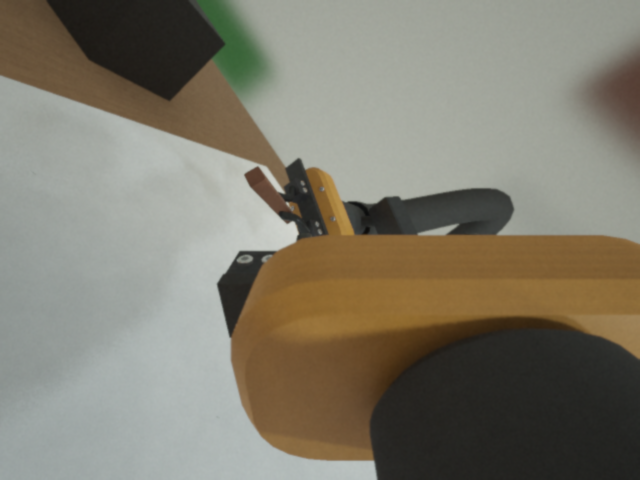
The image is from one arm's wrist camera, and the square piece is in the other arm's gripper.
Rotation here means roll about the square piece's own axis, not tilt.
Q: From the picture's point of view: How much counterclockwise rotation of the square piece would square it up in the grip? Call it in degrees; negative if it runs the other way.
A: -9
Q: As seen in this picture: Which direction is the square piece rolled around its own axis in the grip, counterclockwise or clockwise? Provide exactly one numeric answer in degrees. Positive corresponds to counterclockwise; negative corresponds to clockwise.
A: +9
